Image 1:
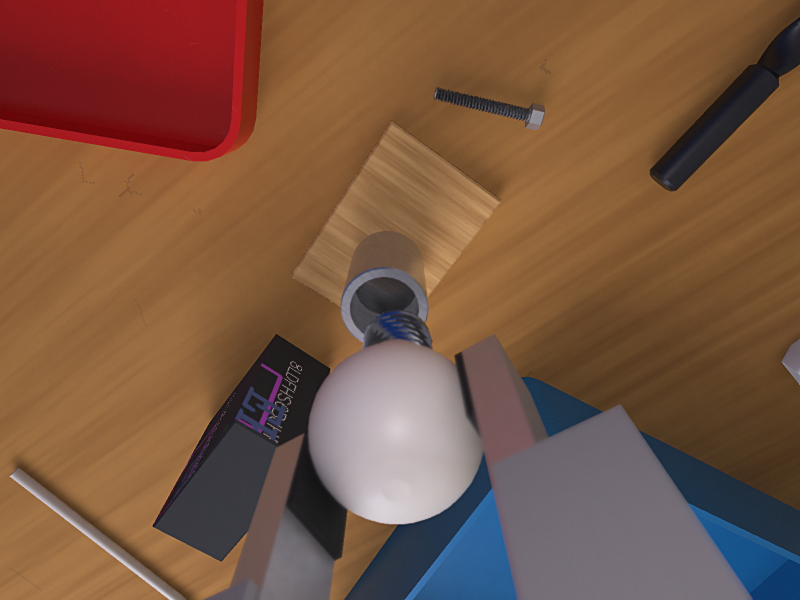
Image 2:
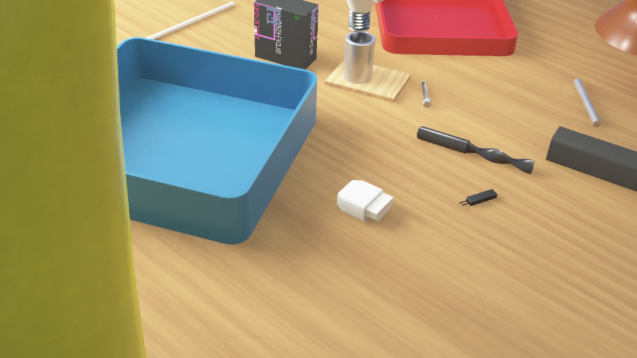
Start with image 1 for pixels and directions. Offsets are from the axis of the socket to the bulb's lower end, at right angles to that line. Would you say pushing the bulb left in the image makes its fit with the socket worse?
No
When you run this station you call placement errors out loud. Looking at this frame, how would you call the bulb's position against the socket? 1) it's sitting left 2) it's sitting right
2
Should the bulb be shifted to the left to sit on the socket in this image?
Yes
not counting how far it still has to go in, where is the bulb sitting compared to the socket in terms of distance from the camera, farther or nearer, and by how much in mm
farther, 3.0 mm
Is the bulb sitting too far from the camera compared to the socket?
Yes
